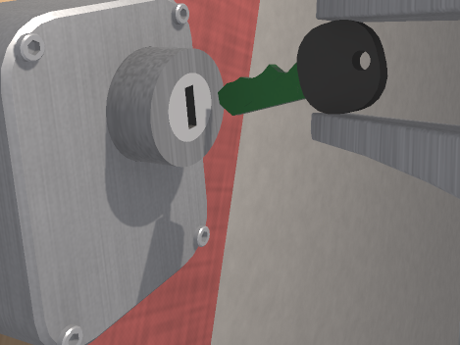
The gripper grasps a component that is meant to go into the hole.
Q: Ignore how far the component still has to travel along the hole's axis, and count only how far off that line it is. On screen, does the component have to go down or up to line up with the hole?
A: Down

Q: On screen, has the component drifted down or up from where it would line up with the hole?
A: Up

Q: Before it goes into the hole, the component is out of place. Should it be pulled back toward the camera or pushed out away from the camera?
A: Pulled back

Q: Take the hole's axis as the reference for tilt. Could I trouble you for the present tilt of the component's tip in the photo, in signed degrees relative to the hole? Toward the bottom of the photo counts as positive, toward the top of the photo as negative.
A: +14.8°

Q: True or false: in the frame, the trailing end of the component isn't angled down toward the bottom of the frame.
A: True

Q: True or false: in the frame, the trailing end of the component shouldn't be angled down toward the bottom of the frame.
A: False

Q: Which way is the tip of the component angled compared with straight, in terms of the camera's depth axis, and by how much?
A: Away from the camera, 6.4°

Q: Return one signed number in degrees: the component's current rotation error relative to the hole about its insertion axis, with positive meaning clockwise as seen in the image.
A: 13.8

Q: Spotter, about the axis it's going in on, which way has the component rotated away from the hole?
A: Clockwise

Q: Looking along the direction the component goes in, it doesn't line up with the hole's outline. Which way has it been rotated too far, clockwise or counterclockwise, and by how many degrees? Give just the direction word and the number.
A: clockwise 13.8
